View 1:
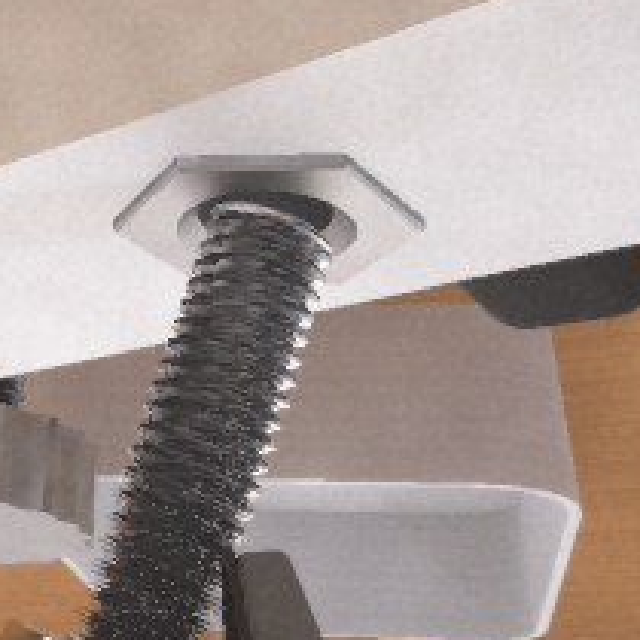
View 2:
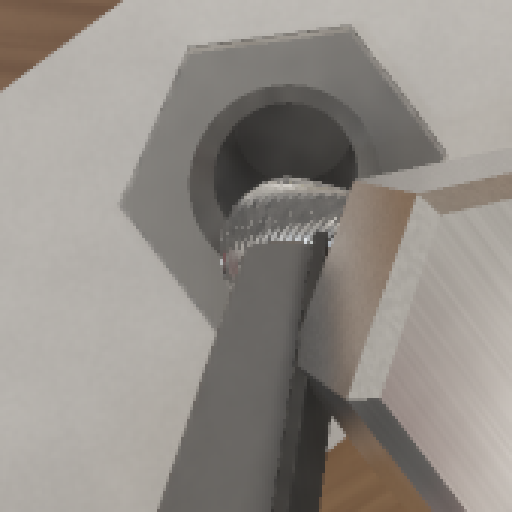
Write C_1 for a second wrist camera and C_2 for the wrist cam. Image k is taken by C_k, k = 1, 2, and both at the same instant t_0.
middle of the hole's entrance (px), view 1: (265, 232)
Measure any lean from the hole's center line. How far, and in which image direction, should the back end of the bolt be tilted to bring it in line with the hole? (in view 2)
18° to the left
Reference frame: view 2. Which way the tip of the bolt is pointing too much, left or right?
It points too much to the left.
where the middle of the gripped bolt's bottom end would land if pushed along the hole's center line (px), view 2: (282, 238)
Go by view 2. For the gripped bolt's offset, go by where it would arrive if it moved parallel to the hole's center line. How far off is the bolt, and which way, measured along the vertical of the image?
5.2 mm toward the bottom
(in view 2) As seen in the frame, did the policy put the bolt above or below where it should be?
Below
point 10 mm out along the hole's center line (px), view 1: (269, 331)
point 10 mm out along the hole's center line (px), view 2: (280, 209)
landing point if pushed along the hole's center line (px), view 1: (272, 208)
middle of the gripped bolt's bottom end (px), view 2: (281, 245)
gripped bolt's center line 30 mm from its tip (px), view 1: (166, 556)
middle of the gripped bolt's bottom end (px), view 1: (273, 228)
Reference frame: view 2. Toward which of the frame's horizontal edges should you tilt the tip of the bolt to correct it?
Toward the top edge
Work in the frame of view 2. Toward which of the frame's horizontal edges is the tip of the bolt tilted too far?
Toward the bottom edge
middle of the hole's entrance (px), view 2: (285, 180)
